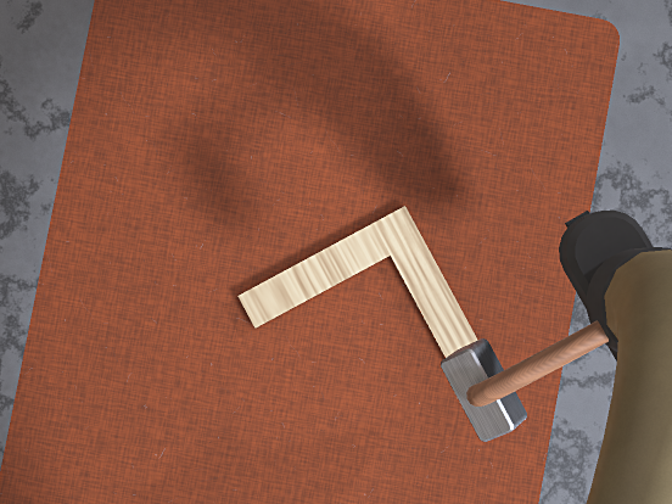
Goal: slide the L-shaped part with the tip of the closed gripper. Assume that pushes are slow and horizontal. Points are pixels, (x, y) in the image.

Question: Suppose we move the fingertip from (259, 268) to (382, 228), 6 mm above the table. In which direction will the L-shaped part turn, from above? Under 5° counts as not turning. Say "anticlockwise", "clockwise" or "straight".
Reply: straight
